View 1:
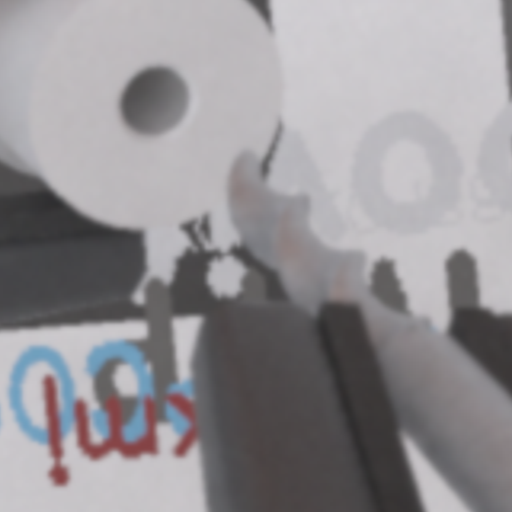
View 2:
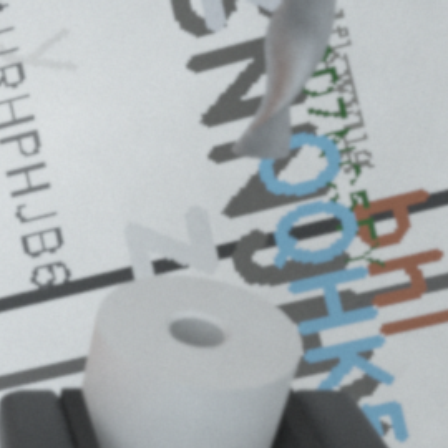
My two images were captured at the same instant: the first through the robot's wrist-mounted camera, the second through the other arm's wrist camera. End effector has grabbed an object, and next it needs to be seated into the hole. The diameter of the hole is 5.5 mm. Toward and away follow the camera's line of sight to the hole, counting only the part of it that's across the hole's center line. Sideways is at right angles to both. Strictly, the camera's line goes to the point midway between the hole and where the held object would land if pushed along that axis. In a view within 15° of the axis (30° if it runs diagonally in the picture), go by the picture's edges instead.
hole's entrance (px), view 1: (157, 102)
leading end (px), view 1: (243, 184)
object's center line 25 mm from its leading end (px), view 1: (341, 290)
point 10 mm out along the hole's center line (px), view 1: (199, 133)
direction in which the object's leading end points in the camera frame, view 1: [0.00, -0.34, 0.94]
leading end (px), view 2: (260, 151)
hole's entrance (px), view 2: (197, 329)
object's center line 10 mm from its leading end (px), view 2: (291, 52)
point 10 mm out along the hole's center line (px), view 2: (220, 244)
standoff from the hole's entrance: 19.8 mm
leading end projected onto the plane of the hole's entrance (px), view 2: (210, 330)
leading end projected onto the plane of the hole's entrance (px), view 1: (155, 118)
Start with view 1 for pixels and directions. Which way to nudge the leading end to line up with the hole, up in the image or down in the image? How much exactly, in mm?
1.2 mm up
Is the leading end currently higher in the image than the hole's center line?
no
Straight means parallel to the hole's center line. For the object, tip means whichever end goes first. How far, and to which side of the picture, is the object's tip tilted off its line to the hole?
6° to the right
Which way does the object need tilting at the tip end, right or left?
Left
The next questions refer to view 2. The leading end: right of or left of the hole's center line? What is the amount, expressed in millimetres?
1.2 mm right
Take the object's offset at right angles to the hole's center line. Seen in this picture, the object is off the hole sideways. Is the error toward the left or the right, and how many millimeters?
Toward the right, 1.2 mm
